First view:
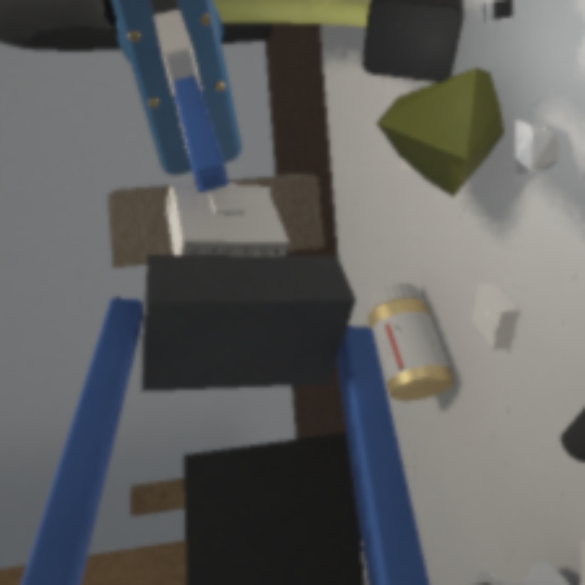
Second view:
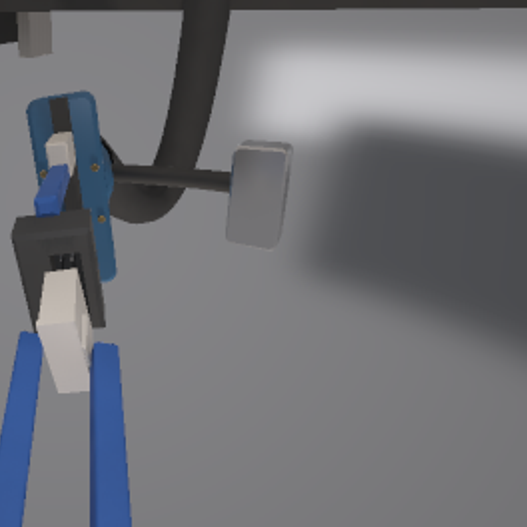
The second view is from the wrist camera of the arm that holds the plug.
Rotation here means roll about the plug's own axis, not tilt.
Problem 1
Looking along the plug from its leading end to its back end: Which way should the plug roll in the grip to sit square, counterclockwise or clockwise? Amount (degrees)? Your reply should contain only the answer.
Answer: Counterclockwise, 20°
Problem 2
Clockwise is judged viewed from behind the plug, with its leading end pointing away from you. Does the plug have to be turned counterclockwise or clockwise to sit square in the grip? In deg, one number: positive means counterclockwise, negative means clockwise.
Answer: -20
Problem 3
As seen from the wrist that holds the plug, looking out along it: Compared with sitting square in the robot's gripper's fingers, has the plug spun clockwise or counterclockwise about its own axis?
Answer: Counterclockwise
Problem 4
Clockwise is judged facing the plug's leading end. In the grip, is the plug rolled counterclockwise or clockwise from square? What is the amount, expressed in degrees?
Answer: Clockwise, 20°
